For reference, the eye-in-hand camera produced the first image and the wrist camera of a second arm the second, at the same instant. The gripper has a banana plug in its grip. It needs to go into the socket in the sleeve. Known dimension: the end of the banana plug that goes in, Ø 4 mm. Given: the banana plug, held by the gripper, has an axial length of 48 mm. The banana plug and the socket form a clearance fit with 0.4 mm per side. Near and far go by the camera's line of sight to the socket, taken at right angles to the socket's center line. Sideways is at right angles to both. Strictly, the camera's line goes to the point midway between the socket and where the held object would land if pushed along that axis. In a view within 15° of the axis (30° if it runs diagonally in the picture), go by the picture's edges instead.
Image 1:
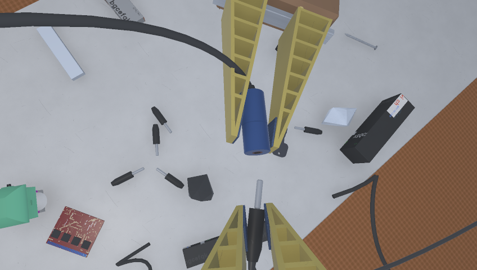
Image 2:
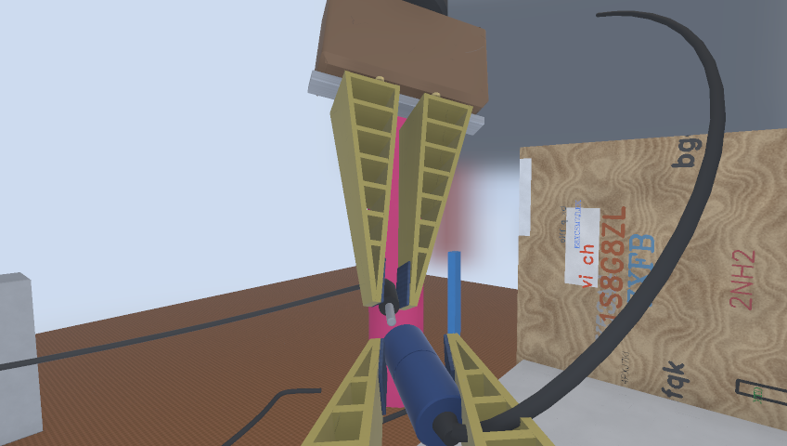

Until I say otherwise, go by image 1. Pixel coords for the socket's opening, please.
[257, 152]
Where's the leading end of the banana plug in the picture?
[260, 179]
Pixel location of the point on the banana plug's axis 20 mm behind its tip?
[256, 212]
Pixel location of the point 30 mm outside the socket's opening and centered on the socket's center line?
[261, 198]
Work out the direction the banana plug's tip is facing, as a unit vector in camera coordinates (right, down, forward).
[0.12, -0.95, 0.28]
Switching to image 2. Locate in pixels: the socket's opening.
[403, 344]
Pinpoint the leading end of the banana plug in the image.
[391, 322]
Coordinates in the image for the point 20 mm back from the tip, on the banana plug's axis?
[388, 304]
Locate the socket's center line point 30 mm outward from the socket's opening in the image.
[385, 310]
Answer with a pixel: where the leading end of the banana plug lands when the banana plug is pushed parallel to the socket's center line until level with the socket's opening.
[403, 344]
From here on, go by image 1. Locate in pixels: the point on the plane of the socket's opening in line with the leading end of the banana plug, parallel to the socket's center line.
[257, 152]
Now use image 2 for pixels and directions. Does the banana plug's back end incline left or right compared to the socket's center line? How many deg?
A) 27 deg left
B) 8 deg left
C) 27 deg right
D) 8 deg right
D
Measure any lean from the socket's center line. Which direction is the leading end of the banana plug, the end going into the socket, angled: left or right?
left
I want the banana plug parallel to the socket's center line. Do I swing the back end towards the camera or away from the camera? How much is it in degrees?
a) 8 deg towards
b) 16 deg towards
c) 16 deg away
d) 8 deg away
a
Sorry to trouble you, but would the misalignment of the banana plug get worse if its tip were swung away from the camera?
No
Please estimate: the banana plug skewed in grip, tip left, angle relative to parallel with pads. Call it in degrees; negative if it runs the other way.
11
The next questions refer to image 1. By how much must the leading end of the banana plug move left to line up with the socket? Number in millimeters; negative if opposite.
0.0
